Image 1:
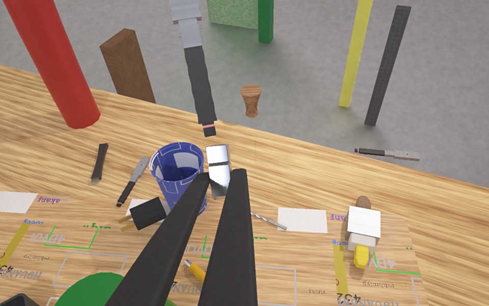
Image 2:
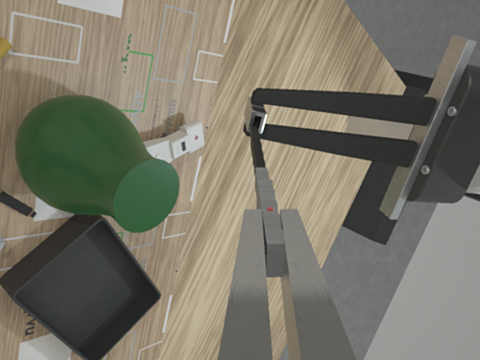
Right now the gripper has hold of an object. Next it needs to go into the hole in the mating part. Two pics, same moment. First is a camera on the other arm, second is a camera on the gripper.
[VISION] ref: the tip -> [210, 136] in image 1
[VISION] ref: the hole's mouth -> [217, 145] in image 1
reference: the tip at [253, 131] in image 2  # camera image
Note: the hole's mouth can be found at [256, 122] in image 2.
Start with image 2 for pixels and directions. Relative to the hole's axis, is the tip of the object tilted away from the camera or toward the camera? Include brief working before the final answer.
If it were straight, the object would be seen about 21° from end-on
It's seen about 25° from end-on
Its rear end leans 25 - 21 = 4° away from the camera, so its tip points toward the camera
=> Toward

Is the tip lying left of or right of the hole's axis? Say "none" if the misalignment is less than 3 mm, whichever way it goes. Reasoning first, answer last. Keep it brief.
Tip at [253, 131], hole at [256, 122]
Gap along the axis ≈ 4.2 mm
Pushed straight in, it lands at [252, 128]
Its miss has a component of 5.4 px left
Scale that way ≈ 2.31 px/mm
Offset = 5.4 / 2.31 = 2.3 mm
=> none

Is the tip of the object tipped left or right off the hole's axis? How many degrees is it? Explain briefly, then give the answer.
Tip at [253, 131]
50 mm back along its center line: [263, 193]
If it were straight, that would be at [265, 184]
The difference has a component of 4.0 px left
At about 3.04 px/mm, that's 4.0 / 3.04 = 1.3 mm
Its rear end leans asin(1.3 / 50) = 1° that way, so its tip points right
=> Right, 1°

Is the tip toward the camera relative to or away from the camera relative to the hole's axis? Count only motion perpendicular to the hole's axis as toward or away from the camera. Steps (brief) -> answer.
Image 2: tip at [253, 131], hole at [256, 122]
Image 1: tip at [210, 136], hole at [217, 145]
Let g be the gap along the axis, d the offset away from image 2's camera, and s the offset to the right in image 2
s ≈ -2.4 mm
In image 2 it looks 3.1 mm out along the axis: 0.34 g + 0.94 d + 0.02 s = 3.1
In image 1 it looks 4.2 mm out along the axis: 1.0 g - 0.01 d - 0.03 s = 4.2
Solving: g = 4.1 mm, d = 1.8 mm
=> Away

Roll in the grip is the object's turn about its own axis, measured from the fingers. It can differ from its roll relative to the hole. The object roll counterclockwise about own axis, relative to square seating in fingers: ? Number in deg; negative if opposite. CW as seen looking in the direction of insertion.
0

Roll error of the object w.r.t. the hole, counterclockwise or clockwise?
Counterclockwise
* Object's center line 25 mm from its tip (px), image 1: [199, 80]
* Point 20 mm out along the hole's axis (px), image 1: [211, 99]
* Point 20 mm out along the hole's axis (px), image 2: [261, 139]
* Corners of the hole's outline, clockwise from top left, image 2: [255, 115], [262, 117], [258, 129], [251, 128]
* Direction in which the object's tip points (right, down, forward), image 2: [-0.04, -0.51, 0.86]
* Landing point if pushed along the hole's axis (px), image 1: [211, 145]
